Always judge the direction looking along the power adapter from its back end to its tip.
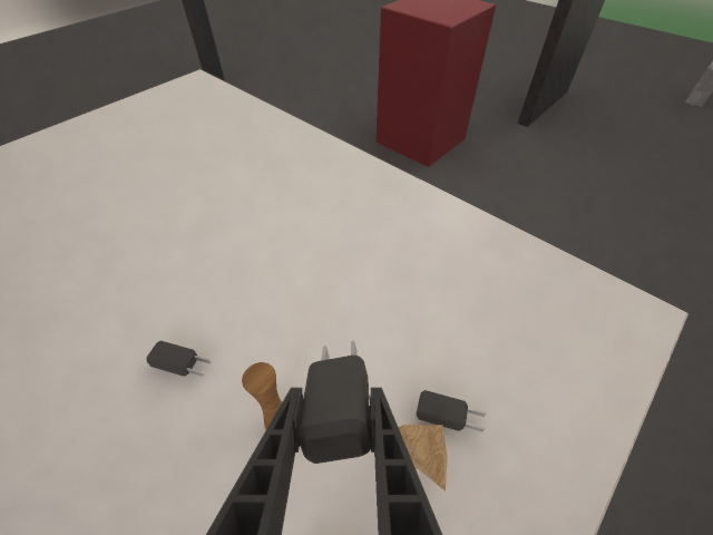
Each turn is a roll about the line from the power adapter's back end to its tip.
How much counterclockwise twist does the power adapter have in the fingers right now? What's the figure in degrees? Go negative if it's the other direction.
12
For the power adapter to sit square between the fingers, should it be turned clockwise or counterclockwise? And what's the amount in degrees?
Clockwise, 12°
